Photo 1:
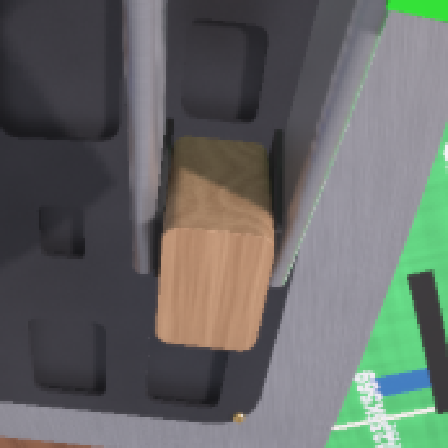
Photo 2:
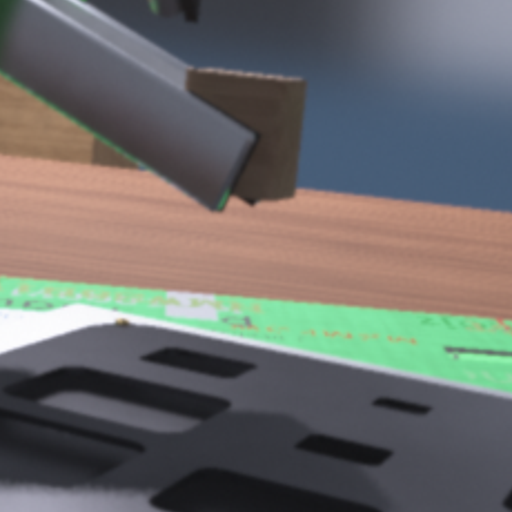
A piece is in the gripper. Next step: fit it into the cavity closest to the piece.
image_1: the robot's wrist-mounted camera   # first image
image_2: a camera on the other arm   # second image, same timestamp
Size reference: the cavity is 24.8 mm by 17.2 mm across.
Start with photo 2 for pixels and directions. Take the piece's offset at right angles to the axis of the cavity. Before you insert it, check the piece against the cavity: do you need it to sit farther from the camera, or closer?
Farther
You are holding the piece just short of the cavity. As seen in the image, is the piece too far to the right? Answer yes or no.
Yes
